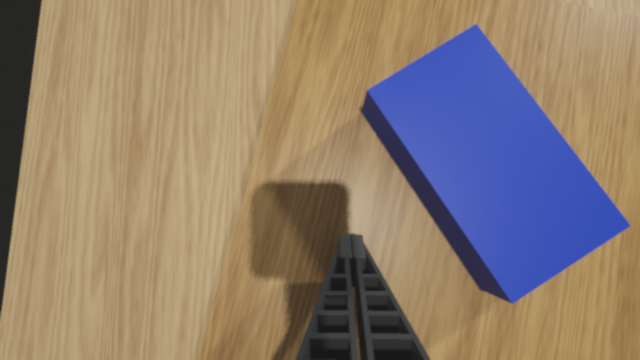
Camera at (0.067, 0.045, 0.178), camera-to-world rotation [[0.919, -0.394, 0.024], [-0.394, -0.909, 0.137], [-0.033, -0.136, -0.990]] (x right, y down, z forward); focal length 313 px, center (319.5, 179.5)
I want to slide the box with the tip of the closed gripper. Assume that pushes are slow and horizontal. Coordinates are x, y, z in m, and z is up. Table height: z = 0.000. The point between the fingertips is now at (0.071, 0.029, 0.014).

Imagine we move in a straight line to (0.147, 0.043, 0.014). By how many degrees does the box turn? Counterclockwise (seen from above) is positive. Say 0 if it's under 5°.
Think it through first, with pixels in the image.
The push goes from (349, 249) to (471, 167).
In the image, it goes mostly right.
The center of mass is at (478, 161).
The push's line passes through the center of mass.
Pushing right, through the center of mass, slides it with almost no turn.
Answer: 0

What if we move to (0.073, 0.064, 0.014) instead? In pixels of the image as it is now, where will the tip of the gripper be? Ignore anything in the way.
(326, 184)

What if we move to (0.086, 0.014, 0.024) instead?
(394, 268)

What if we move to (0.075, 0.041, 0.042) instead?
(350, 225)
